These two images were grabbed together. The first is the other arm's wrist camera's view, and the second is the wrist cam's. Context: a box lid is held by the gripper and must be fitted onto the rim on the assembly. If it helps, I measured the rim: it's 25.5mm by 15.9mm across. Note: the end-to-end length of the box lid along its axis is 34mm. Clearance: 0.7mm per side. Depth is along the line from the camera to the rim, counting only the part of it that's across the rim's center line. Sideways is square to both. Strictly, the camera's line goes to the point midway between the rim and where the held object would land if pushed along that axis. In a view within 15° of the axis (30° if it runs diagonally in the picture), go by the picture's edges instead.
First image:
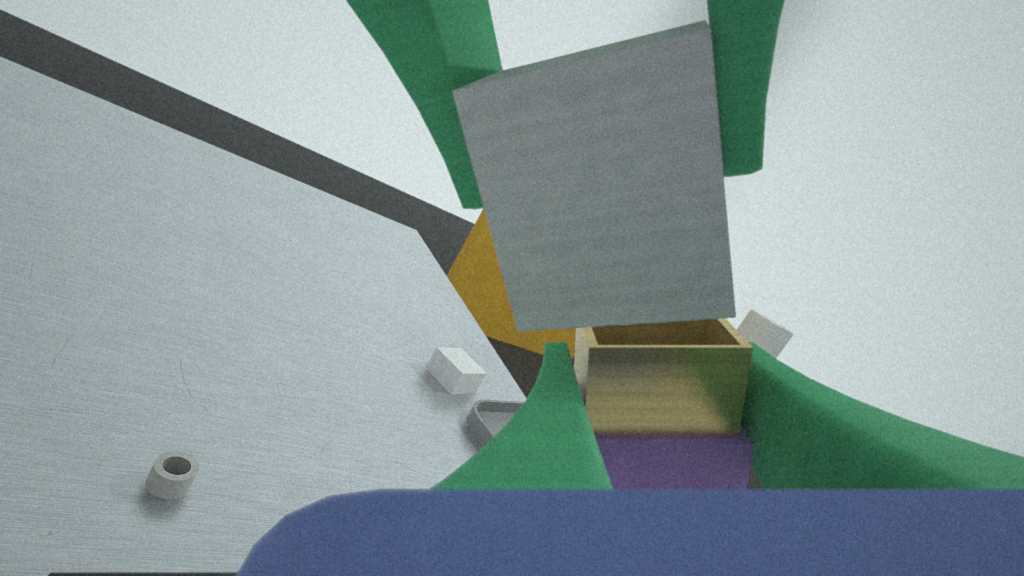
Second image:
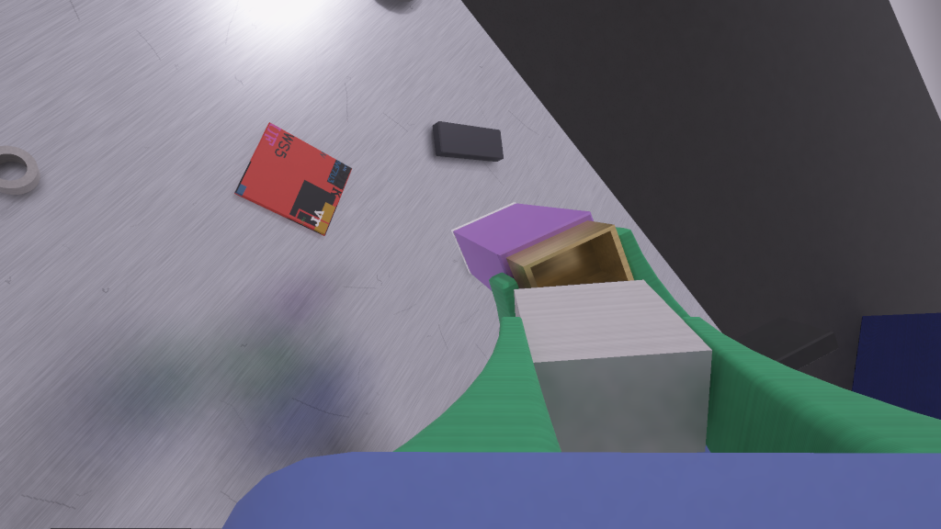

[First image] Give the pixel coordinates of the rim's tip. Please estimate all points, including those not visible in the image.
(657, 326)

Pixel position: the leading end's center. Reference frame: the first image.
(626, 292)

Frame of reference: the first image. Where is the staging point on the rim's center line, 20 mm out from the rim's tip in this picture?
(669, 209)

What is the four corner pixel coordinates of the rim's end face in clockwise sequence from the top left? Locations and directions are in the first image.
(576, 308), (716, 308), (753, 347), (588, 347)

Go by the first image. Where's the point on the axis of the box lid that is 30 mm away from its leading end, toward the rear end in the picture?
(590, 87)

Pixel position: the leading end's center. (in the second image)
(578, 323)

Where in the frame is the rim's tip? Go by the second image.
(580, 274)

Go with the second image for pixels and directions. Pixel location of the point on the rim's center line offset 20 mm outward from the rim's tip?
(619, 290)

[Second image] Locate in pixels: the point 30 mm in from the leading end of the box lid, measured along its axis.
(614, 395)

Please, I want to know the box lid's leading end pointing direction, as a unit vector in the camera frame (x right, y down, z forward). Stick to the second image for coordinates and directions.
[0.01, -0.30, 0.96]

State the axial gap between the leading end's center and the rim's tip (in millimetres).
9.1 mm

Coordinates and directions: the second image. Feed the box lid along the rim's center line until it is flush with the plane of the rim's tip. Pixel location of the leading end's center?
(564, 314)

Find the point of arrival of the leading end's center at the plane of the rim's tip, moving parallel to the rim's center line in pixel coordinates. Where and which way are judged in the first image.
(622, 346)

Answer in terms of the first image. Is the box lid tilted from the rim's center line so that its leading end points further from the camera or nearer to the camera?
further

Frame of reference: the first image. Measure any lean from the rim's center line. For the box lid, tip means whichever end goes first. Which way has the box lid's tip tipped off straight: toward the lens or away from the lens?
Away from the lens, by 7.7°.

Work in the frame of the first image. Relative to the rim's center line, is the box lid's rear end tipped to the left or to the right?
left

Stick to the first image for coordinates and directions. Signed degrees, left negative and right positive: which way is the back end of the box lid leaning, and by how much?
-12.3°

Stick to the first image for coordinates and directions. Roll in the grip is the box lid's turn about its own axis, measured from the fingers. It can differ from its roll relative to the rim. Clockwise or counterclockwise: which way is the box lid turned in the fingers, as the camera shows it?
counterclockwise

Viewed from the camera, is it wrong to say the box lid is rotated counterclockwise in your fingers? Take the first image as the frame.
No

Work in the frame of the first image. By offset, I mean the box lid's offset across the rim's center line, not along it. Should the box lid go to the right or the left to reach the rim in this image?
The right

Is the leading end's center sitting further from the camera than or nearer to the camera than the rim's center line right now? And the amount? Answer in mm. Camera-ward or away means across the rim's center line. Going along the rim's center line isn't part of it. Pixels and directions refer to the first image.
nearer, 9.4 mm

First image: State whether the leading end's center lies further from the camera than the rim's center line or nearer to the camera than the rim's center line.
nearer

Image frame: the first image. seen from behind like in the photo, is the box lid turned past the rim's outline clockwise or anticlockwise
clockwise

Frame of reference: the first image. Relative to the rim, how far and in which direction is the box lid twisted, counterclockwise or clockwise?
It's twisted 17.3° clockwise.

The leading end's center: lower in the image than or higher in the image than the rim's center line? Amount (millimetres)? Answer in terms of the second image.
lower, 10.7 mm

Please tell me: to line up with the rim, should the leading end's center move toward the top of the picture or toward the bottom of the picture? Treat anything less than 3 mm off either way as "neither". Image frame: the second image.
up
